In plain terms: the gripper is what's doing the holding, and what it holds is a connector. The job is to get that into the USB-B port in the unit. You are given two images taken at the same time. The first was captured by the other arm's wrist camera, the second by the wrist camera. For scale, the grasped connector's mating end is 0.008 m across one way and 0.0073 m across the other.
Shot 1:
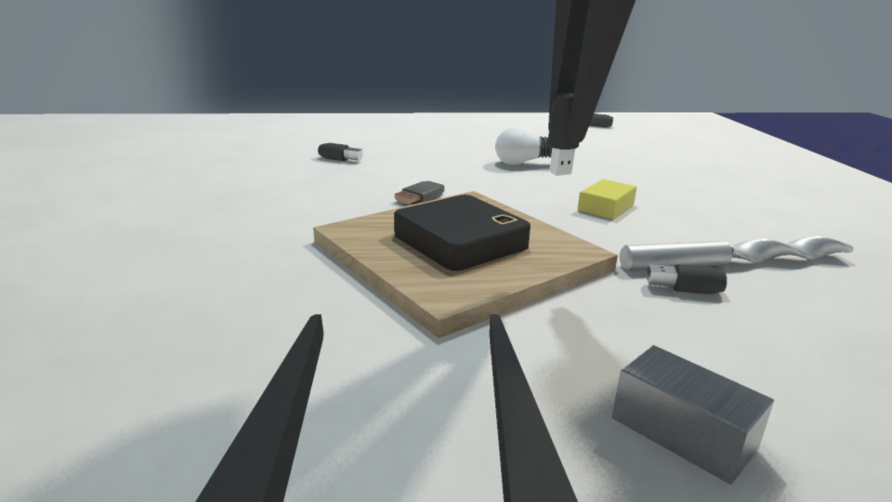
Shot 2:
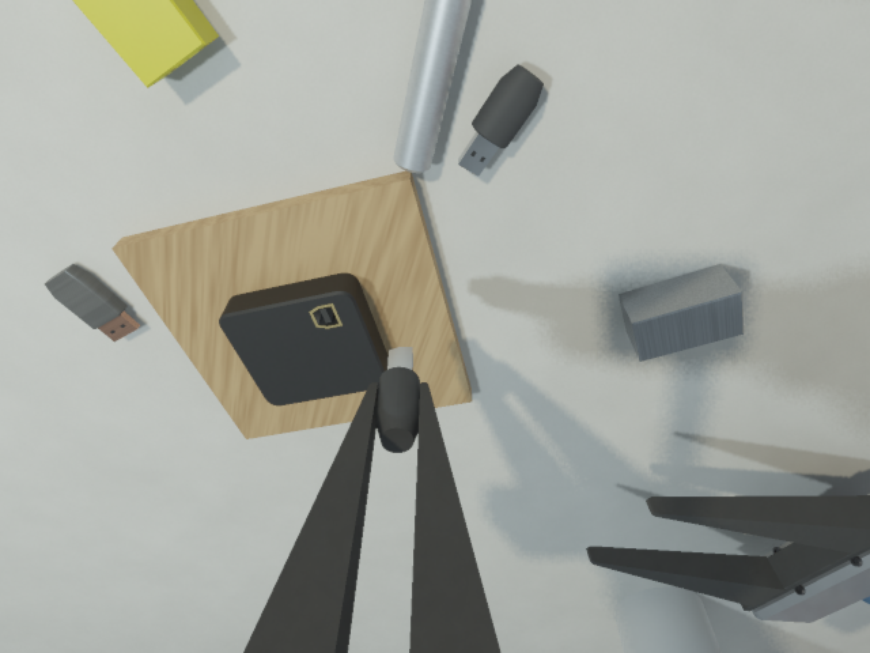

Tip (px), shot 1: (559, 172)
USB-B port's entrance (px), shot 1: (503, 219)
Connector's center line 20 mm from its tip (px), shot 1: (565, 127)
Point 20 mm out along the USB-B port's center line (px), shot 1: (506, 180)
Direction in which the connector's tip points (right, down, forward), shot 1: [-0.05, 0.90, 0.43]
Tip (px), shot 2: (401, 356)
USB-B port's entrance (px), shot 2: (325, 317)
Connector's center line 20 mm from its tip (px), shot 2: (398, 403)
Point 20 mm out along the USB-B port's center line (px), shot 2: (315, 352)
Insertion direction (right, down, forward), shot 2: [0.00, -0.62, 0.79]
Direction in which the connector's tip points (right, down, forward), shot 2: [-0.02, -0.61, 0.80]
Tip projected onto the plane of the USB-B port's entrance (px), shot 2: (405, 296)
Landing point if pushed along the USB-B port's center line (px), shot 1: (551, 239)
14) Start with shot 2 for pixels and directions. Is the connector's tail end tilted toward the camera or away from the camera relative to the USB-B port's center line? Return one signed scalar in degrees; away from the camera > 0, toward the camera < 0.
-1
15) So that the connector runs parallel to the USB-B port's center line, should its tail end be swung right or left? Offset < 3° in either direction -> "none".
none
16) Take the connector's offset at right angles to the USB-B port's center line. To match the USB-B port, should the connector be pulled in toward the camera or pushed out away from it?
Pushed out
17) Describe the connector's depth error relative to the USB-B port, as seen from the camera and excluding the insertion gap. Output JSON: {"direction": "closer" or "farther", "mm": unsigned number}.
{"direction": "closer", "mm": 15}
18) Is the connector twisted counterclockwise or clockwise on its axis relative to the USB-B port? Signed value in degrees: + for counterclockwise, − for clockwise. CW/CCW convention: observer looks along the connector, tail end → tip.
-14
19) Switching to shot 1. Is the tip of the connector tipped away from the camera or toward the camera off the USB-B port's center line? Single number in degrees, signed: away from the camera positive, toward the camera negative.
0
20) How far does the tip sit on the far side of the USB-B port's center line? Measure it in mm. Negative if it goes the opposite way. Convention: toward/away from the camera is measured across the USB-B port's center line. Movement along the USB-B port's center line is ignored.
-20
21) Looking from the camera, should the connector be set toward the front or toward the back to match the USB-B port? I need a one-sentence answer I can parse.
It should be set toward the back.
